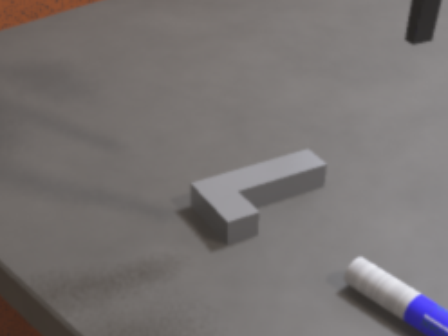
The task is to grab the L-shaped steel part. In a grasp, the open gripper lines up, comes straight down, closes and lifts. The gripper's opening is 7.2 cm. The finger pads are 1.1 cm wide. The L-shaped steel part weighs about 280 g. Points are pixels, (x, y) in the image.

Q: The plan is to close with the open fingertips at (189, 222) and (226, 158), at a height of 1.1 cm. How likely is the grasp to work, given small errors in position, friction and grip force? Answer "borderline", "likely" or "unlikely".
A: unlikely
